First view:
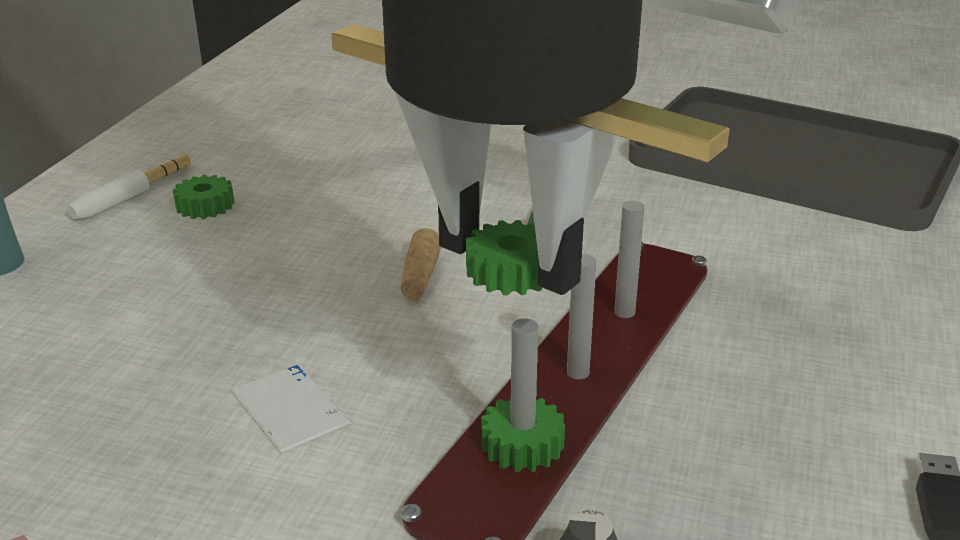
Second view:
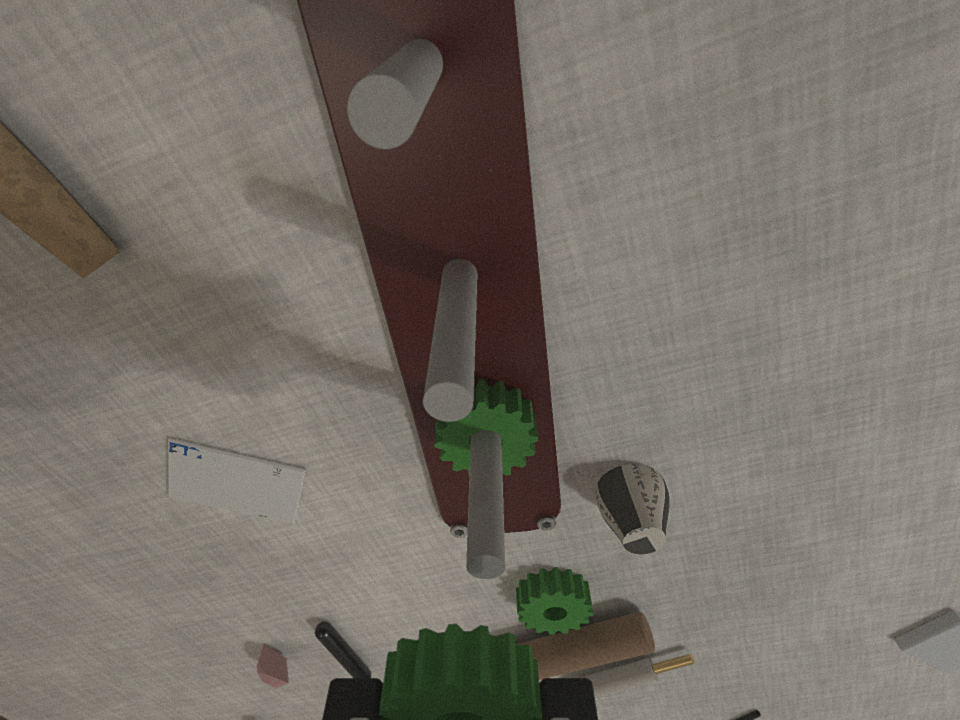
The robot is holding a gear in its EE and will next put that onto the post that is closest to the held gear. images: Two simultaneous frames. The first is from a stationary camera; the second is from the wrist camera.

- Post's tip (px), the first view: [525, 325]
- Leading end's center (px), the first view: [511, 270]
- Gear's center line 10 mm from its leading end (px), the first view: [512, 242]
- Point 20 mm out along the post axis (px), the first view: [526, 272]
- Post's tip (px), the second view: [485, 567]
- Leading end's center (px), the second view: [461, 664]
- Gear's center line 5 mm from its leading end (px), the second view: [461, 693]
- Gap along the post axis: 2.00 cm
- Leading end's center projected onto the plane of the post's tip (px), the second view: [465, 571]
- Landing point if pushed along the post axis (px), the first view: [510, 323]
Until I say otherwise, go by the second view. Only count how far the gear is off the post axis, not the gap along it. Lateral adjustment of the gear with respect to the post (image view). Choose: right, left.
Right
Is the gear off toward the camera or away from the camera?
away from the camera
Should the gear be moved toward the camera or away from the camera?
toward the camera
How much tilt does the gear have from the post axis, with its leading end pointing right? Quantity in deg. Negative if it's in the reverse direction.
-1
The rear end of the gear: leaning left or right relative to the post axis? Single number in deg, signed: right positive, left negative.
1
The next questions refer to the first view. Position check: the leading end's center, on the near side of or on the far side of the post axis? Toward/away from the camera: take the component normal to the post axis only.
Far side
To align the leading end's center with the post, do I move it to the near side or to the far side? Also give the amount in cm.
0.13 cm to the near side
